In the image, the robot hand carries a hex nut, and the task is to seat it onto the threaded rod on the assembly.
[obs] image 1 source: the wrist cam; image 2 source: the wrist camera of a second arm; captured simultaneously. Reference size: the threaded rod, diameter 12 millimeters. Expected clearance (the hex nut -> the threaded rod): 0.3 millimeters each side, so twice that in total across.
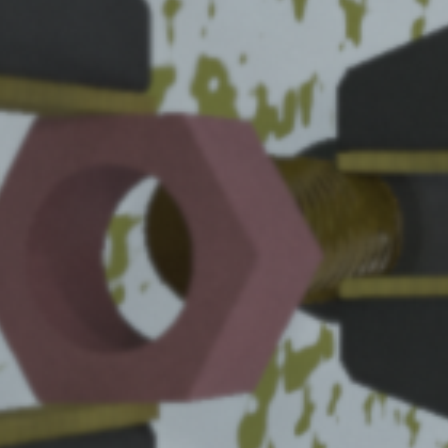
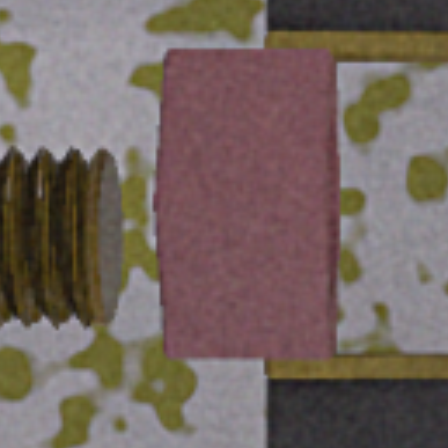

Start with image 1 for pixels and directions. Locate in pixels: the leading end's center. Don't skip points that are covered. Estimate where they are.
(183, 257)
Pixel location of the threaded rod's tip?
(210, 229)
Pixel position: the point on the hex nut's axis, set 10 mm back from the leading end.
(110, 258)
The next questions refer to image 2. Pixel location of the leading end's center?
(174, 205)
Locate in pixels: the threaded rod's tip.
(111, 237)
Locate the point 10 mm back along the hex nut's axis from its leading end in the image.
(329, 205)
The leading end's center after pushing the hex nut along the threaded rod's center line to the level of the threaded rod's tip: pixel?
(111, 205)
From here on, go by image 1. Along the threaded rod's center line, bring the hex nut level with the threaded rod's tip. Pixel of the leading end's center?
(210, 257)
